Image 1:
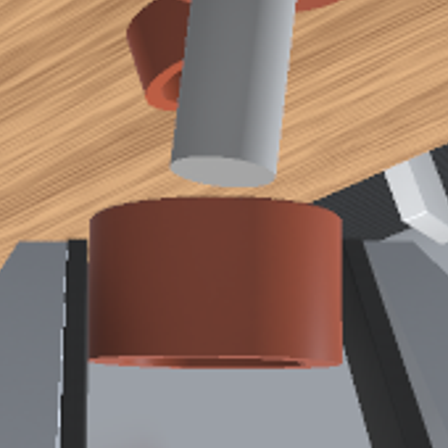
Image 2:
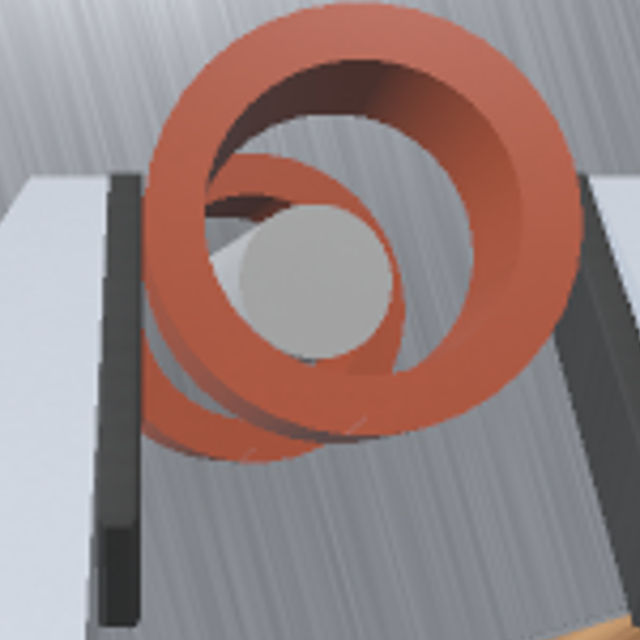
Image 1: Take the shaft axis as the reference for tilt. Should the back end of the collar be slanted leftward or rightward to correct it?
It should be slanted leftward.
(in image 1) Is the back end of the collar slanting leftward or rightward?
It slants rightward.
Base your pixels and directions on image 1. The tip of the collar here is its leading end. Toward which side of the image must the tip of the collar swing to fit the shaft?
Right
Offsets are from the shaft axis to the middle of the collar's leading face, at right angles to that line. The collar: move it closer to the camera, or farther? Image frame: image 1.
Closer
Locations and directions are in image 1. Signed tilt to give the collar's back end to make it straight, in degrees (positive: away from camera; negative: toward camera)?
-2°
